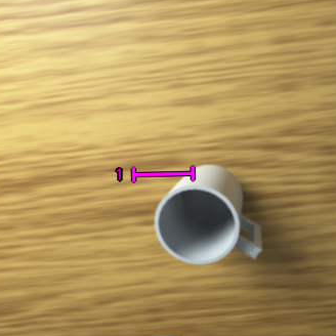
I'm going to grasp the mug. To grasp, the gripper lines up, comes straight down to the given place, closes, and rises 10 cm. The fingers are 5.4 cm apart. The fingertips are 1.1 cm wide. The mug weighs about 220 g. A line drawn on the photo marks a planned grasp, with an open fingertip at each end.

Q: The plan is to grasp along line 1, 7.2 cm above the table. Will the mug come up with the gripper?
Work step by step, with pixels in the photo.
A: Open fingertips: (133, 174) and (192, 173)
Way in: a finger hits the mug at (197, 186).
Answer: No
